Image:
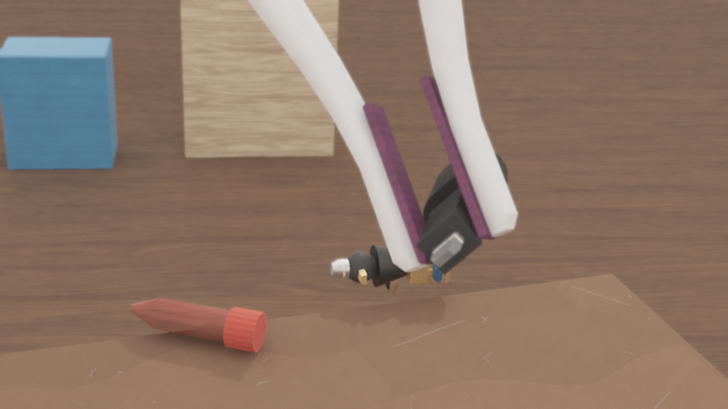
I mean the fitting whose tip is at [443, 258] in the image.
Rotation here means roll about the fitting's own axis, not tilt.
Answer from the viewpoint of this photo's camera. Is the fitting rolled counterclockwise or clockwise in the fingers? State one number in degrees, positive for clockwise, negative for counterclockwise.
-17
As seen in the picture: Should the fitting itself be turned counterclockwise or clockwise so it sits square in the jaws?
clockwise
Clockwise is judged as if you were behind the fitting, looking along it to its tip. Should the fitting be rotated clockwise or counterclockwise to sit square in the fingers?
counterclockwise
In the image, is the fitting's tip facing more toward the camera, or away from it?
toward
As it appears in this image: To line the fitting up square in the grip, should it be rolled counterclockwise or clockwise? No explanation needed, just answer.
clockwise
